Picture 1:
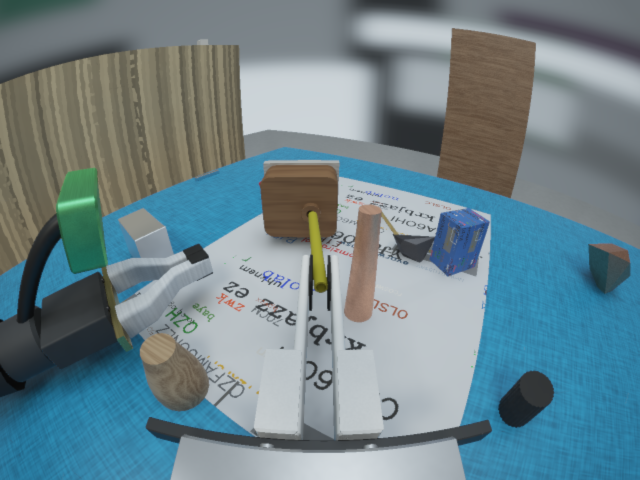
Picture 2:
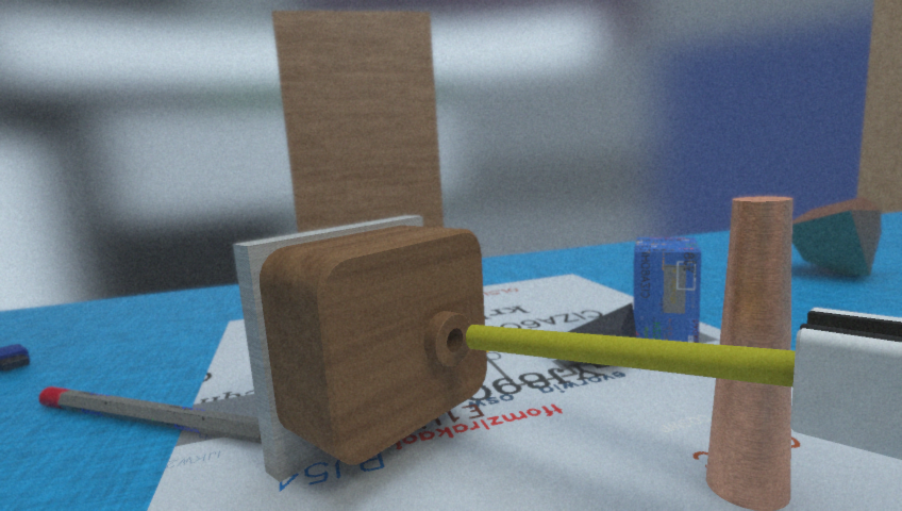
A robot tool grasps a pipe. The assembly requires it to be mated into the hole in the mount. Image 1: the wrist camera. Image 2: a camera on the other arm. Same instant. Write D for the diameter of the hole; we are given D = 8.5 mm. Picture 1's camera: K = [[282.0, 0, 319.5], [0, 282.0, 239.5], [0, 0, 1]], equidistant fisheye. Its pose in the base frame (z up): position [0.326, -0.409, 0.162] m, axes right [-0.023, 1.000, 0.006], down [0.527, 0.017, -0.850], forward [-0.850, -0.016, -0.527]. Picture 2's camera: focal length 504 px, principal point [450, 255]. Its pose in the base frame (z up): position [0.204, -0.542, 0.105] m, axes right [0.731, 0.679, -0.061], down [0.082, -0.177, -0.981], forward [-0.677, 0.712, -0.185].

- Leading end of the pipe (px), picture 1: [312, 215]
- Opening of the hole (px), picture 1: [310, 214]
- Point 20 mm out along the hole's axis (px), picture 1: [310, 224]
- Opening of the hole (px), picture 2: [455, 340]
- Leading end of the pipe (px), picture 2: [473, 336]
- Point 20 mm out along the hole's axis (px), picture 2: [501, 352]
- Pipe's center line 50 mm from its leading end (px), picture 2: [618, 351]
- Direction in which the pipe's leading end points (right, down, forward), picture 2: [-0.78, 0.02, 0.63]
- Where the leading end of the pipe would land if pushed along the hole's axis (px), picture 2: [458, 333]
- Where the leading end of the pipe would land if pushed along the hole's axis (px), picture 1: [312, 212]
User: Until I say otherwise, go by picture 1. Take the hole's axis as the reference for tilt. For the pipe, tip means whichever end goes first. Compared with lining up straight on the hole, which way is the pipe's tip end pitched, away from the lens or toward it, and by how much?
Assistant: Away from the lens, 5.3°
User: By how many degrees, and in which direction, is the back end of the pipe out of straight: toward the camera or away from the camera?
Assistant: 5.3°, toward the camera
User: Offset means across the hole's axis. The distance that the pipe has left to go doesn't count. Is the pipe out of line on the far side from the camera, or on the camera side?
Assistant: On the camera side, 2 mm.
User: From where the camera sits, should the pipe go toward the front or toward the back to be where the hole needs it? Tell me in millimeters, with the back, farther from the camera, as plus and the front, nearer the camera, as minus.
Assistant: +2 mm
